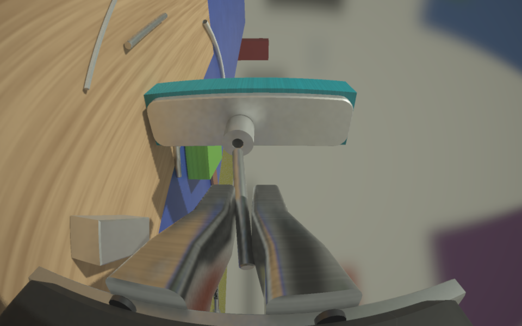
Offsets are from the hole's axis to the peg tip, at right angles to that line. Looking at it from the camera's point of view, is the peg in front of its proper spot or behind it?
front
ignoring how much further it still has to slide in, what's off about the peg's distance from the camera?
it's too close
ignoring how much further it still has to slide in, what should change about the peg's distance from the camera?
make it farther
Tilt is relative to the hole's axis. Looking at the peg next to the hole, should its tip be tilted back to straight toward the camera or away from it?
Its tip should be tilted back away from the camera.
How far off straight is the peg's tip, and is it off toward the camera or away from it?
3°, toward the camera
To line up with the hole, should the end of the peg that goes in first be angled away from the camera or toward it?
away
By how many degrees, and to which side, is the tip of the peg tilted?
8° to the left
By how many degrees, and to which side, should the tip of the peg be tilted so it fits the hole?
8° to the right
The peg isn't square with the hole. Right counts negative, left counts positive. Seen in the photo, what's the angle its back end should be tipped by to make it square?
8°
